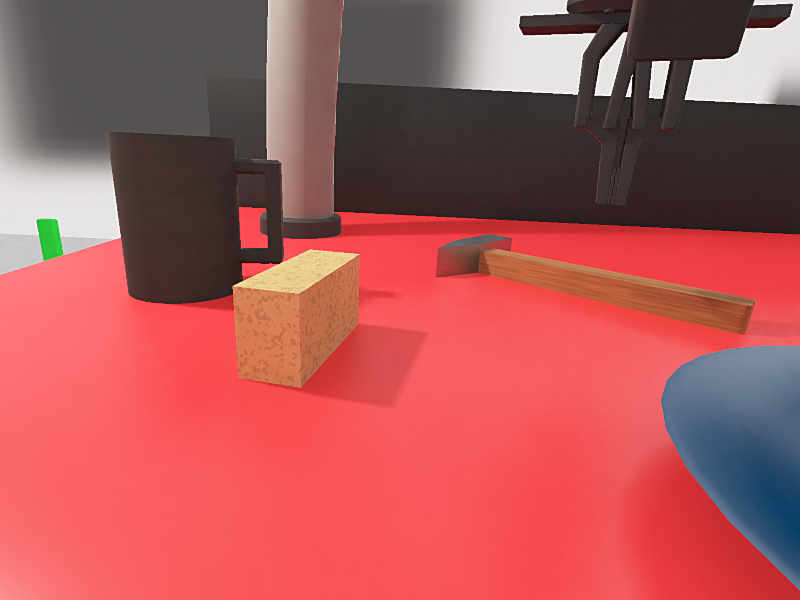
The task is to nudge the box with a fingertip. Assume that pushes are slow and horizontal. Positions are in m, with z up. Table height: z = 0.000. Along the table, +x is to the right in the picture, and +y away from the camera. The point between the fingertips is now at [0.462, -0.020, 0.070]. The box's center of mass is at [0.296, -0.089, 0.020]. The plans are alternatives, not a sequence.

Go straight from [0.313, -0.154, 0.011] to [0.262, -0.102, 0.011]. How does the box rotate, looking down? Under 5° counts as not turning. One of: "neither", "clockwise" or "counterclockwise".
clockwise

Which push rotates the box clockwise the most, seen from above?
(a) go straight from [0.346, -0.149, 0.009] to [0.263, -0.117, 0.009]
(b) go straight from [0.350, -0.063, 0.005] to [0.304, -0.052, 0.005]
(a)

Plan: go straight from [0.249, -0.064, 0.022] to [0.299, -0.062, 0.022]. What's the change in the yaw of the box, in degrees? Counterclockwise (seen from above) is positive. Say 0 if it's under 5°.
-27

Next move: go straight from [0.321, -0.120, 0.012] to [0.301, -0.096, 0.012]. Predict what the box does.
It slides, and turns clockwise by about 10° (seen from above).

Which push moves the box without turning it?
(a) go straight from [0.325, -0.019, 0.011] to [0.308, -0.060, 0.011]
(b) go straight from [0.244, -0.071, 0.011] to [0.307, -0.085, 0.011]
(a)
